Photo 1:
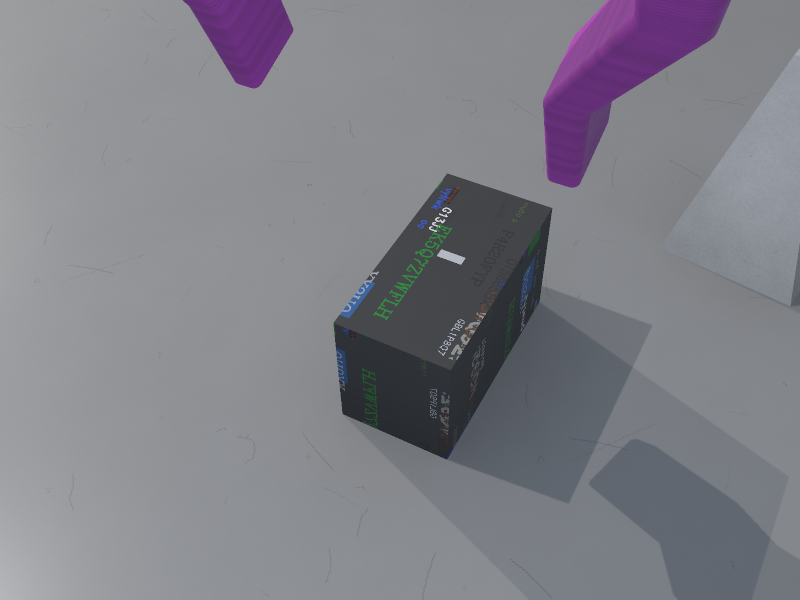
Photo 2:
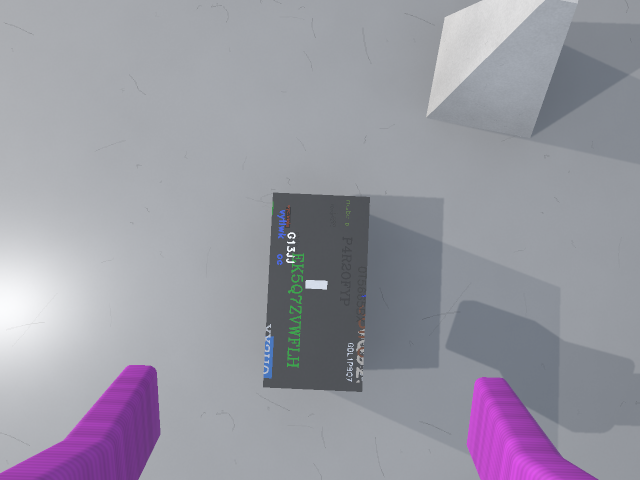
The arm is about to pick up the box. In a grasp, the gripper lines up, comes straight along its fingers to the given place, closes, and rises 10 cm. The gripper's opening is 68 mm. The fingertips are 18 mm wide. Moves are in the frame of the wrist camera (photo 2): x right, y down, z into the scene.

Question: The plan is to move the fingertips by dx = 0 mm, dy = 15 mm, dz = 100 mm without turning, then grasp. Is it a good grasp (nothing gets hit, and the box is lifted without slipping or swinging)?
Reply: Yes

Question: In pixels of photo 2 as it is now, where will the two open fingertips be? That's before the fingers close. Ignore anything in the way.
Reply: [232, 363] and [399, 368]

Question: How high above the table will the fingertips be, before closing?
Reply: 12 mm

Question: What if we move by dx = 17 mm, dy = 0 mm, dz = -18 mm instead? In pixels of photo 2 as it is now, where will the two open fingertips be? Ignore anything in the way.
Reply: [222, 433] and [592, 446]

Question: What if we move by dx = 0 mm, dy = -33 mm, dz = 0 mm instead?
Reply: [158, 250] and [470, 261]

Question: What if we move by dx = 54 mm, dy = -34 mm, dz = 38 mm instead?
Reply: [386, 245] and [621, 254]

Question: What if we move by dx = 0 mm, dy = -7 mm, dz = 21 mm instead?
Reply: [183, 350] and [447, 359]

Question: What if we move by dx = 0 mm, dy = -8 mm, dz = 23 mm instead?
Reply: [185, 346] and [445, 355]

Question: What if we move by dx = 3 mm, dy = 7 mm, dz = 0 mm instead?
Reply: [170, 436] and [482, 447]

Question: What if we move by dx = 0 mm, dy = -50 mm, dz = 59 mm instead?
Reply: [213, 194] and [419, 202]
